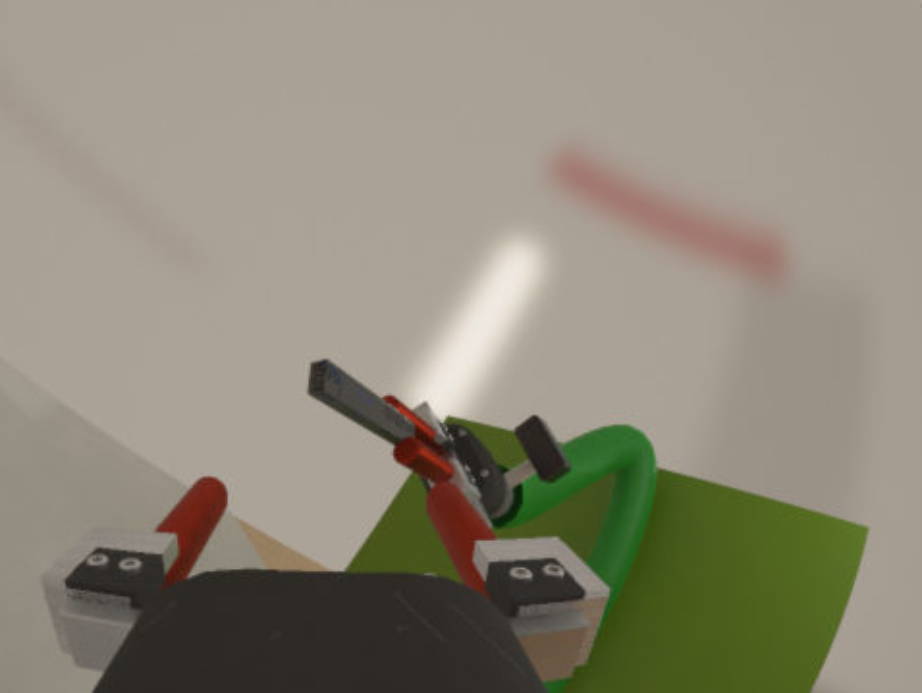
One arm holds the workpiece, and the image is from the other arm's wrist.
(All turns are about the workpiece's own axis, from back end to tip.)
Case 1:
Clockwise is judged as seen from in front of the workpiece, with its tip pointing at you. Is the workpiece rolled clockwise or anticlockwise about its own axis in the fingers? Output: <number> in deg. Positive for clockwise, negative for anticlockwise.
28

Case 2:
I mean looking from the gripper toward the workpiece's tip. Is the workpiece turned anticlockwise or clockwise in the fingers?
anticlockwise
